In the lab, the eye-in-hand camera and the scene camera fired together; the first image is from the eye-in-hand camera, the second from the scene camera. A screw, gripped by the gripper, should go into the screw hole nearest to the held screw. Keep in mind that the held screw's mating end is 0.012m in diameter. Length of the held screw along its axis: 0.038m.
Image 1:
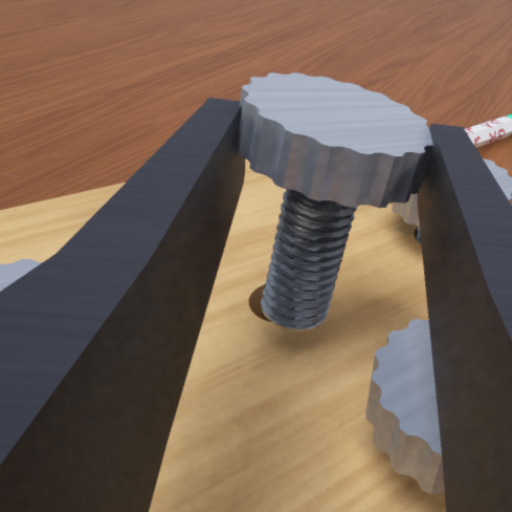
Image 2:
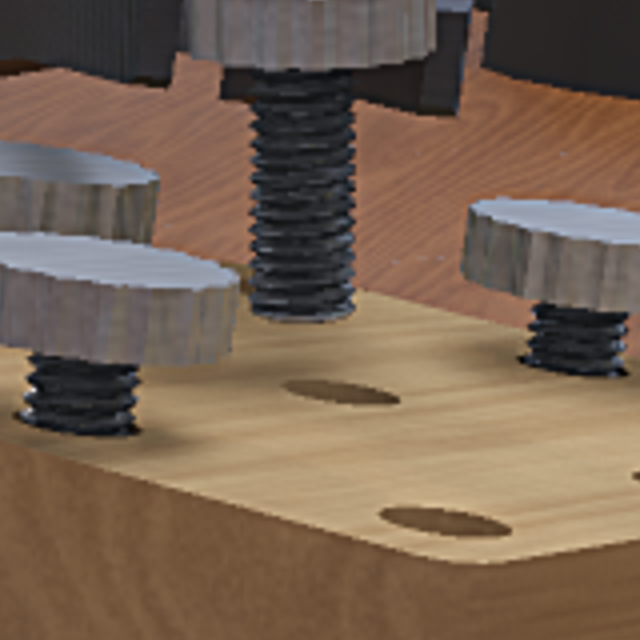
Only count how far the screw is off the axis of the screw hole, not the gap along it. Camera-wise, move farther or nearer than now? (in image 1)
Farther
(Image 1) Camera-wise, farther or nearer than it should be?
Nearer
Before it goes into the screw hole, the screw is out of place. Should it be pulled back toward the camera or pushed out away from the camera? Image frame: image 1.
Pushed out
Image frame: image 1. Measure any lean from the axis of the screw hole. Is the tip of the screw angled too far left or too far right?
Too far left
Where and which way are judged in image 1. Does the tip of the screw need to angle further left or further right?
Further right
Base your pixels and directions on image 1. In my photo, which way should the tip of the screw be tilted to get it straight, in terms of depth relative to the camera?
Away from the camera
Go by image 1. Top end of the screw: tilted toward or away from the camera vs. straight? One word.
away
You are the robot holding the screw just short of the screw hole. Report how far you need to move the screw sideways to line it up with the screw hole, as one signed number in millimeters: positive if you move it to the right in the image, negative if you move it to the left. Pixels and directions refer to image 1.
-2 mm
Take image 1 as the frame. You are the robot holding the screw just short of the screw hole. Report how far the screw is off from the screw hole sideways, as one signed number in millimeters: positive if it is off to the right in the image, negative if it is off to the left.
+2 mm
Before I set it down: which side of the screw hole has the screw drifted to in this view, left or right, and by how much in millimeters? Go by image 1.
Right, 2 millimeters
